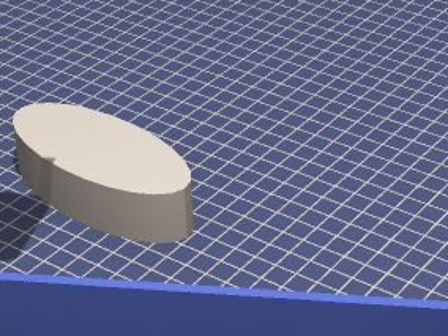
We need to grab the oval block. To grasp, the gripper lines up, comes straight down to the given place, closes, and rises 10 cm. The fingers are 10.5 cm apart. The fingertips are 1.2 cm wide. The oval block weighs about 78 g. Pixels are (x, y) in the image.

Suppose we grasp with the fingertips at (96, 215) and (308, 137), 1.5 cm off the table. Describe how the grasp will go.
It slips out as the fingers close.
